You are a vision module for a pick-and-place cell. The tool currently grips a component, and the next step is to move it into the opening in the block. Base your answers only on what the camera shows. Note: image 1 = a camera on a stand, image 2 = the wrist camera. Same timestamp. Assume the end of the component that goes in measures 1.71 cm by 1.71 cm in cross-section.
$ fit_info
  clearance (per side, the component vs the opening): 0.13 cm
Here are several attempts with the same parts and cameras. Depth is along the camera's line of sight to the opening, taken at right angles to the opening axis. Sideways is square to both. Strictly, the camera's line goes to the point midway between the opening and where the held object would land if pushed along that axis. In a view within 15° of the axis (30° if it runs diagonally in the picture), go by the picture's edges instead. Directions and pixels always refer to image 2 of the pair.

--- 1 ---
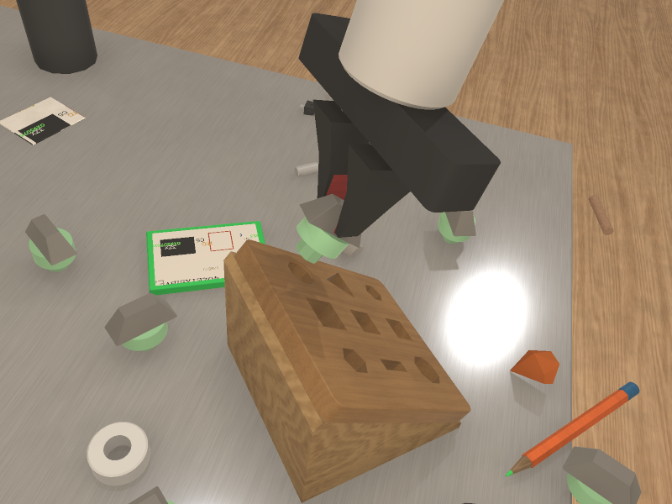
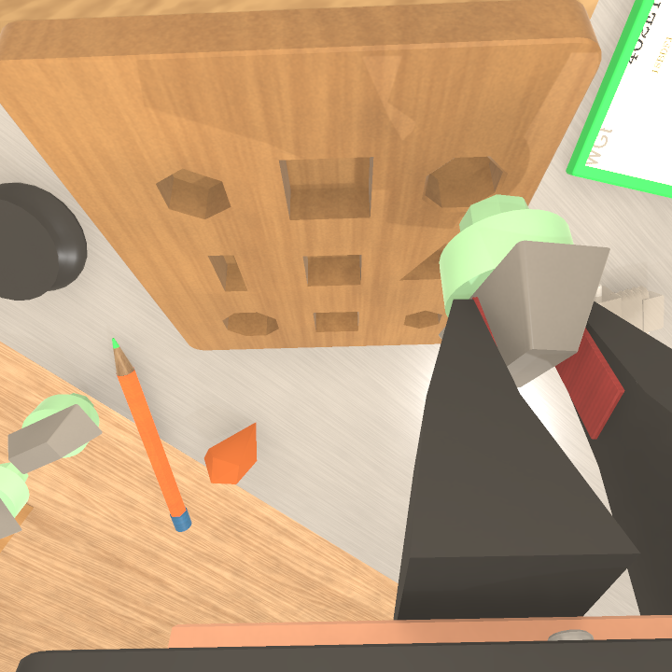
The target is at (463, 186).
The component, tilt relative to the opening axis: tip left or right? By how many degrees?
0°
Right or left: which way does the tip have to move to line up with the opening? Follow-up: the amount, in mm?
7 mm left

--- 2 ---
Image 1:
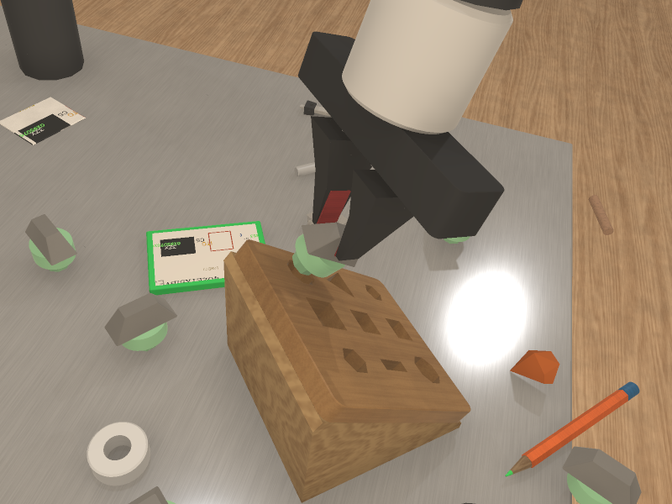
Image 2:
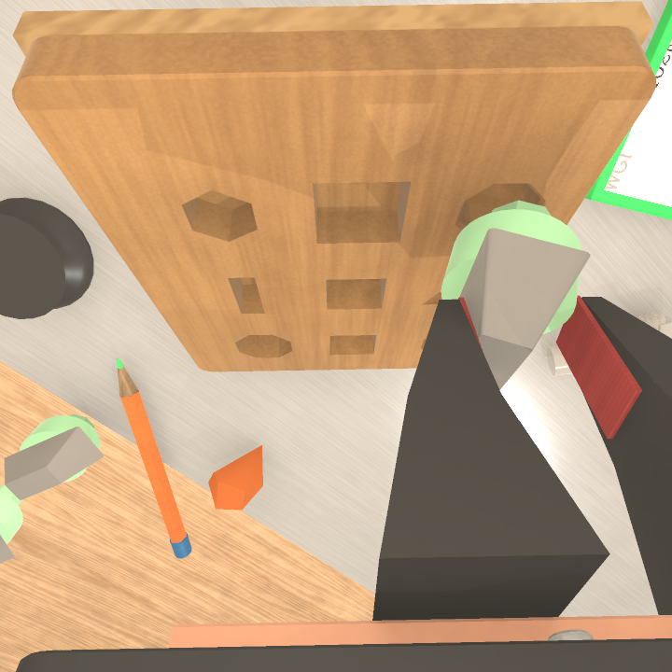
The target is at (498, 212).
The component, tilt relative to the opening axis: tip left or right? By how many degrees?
17° right
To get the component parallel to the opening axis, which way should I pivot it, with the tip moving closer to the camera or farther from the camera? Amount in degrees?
10° closer
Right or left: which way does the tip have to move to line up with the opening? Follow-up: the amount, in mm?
5 mm left
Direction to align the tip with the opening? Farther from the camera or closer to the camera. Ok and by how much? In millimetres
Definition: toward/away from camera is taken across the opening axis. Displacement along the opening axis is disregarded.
4 mm closer

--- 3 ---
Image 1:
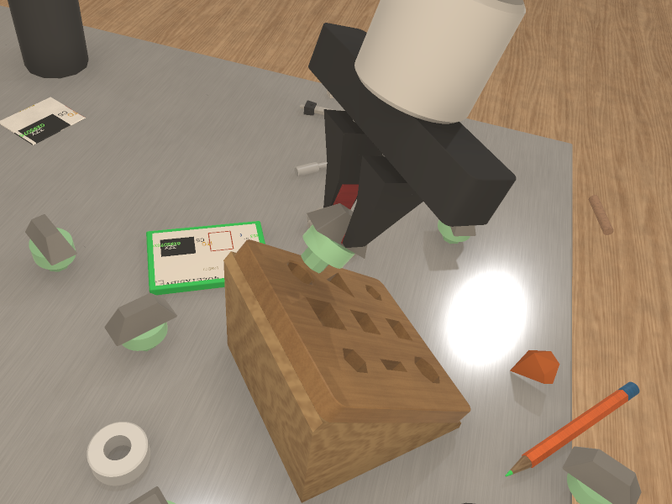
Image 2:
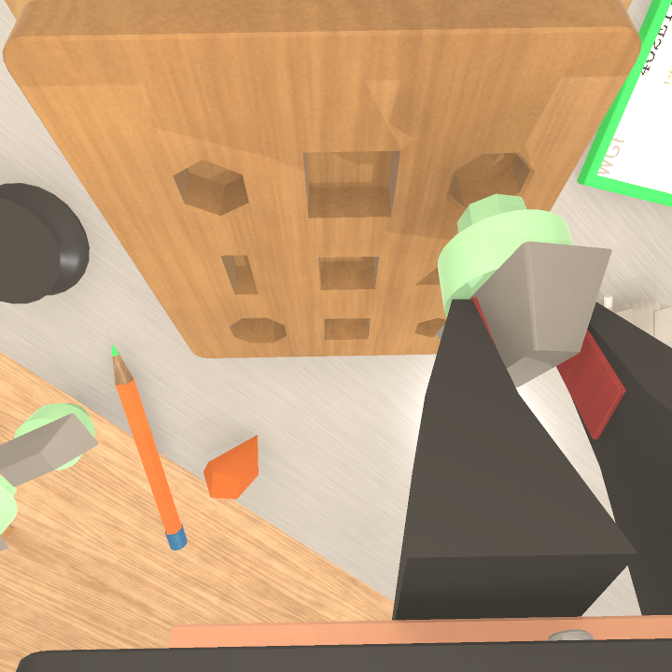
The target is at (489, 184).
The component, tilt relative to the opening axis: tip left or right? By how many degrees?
0°
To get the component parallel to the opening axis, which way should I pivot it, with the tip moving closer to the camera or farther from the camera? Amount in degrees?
3° farther
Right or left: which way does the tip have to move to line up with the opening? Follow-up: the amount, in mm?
1 mm right
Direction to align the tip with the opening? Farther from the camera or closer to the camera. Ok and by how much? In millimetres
2 mm closer

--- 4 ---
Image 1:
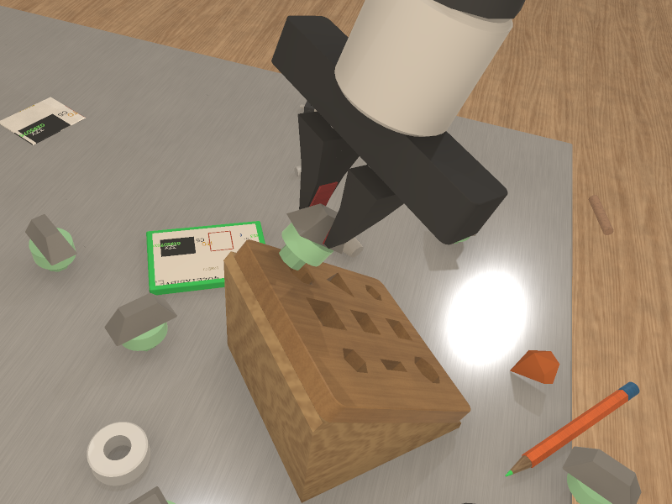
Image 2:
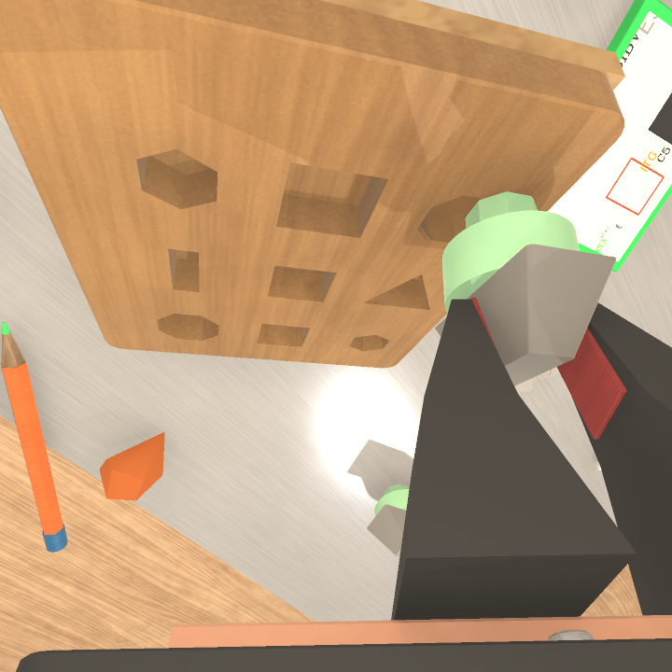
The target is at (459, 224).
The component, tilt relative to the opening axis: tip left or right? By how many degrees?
4° right
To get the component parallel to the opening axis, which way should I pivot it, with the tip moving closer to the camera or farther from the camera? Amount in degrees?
2° farther
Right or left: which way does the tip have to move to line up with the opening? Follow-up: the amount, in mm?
11 mm left
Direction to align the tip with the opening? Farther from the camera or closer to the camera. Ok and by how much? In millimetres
3 mm farther

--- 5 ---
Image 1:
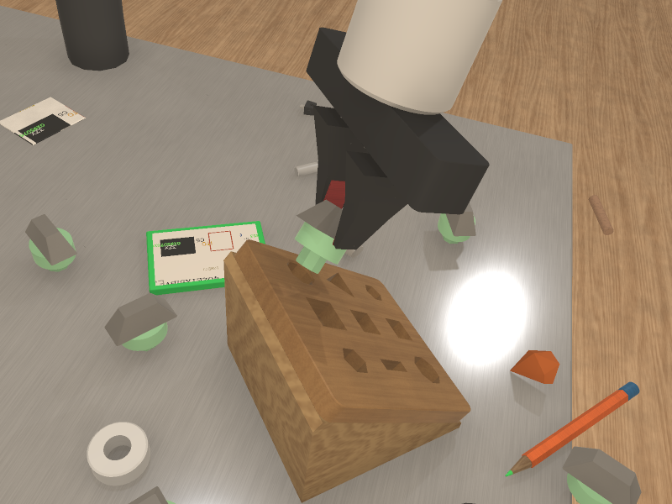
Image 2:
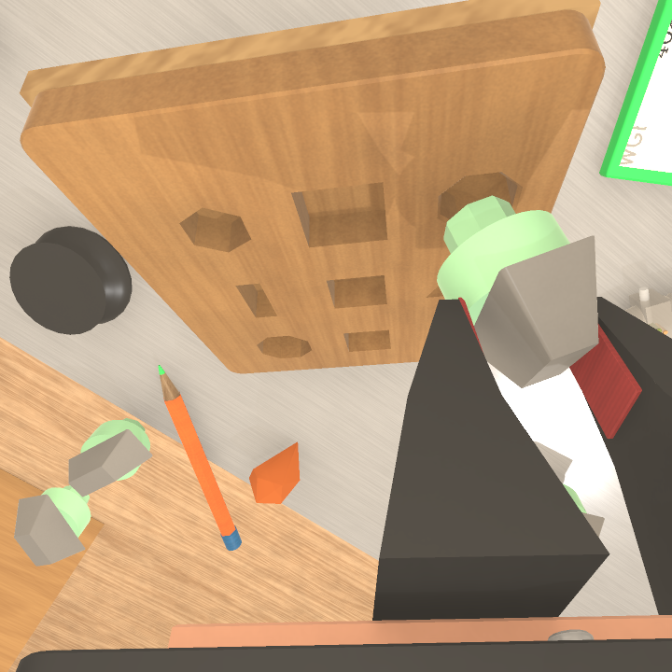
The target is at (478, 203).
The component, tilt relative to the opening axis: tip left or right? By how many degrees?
16° left
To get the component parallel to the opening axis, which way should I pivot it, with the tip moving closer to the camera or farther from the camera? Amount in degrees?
10° farther
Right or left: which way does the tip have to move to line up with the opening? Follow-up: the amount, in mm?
2 mm right
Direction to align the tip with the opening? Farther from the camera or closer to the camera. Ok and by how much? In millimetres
2 mm farther

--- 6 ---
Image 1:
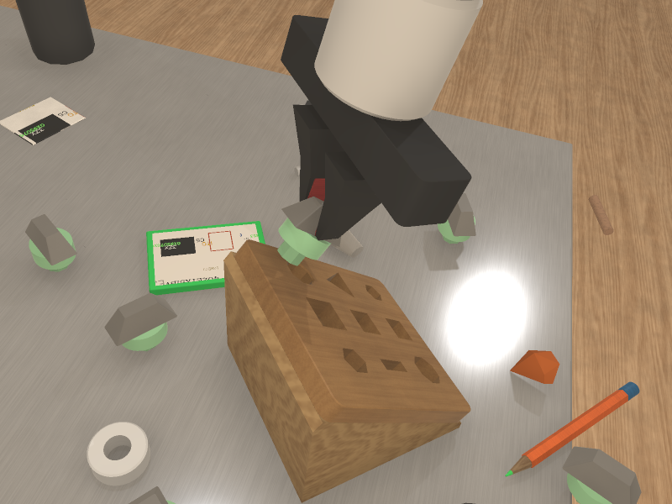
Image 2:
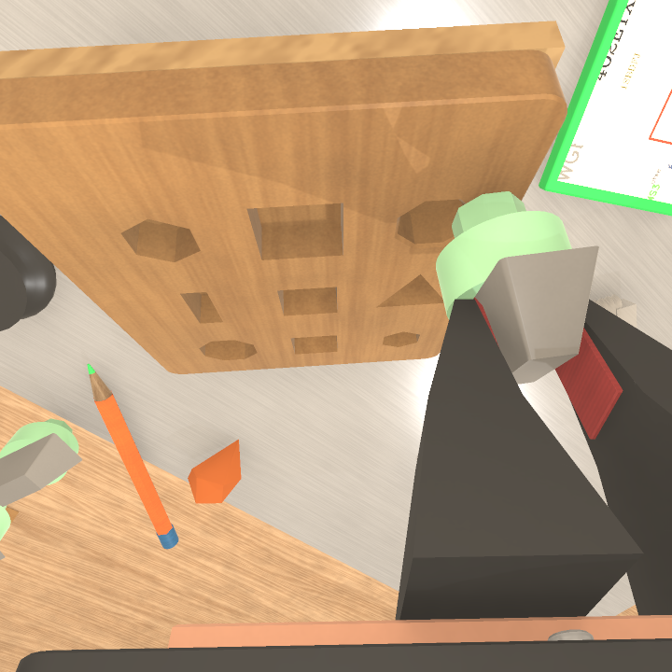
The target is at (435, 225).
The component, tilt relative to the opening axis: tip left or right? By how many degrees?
3° left
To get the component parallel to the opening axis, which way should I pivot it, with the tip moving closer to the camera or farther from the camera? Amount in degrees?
4° farther
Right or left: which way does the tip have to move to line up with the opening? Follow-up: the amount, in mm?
13 mm left
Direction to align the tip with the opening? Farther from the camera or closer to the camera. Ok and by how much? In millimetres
2 mm farther
